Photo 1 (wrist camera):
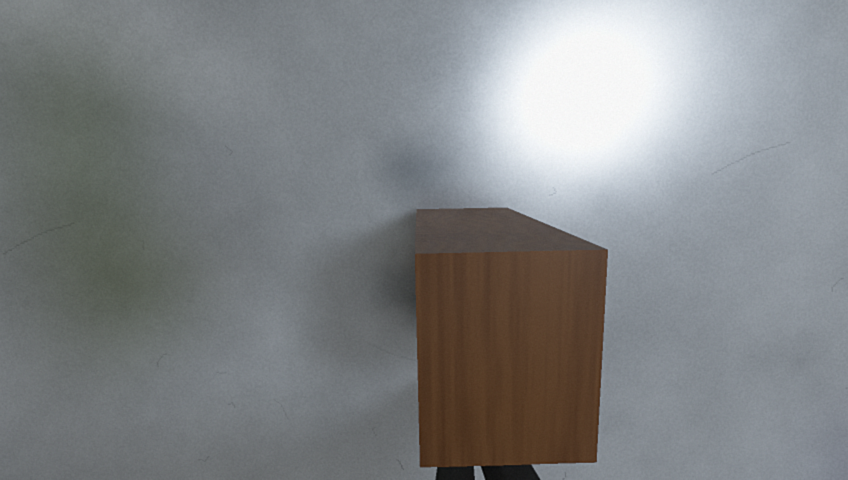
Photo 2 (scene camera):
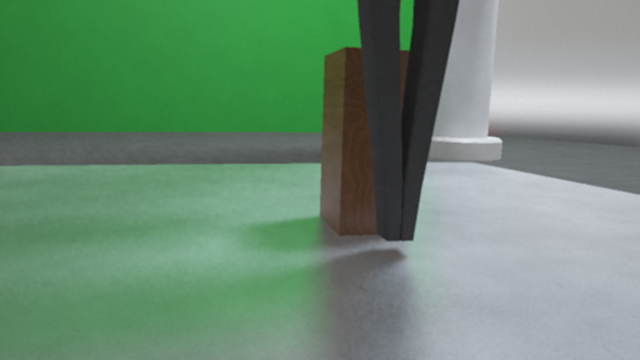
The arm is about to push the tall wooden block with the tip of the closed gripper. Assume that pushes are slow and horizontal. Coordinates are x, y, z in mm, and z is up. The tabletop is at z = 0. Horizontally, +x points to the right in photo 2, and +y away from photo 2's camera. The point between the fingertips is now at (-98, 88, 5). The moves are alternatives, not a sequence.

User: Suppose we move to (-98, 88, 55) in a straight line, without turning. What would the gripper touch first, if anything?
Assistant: Nothing

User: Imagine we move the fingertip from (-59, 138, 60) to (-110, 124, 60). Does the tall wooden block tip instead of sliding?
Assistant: Yes
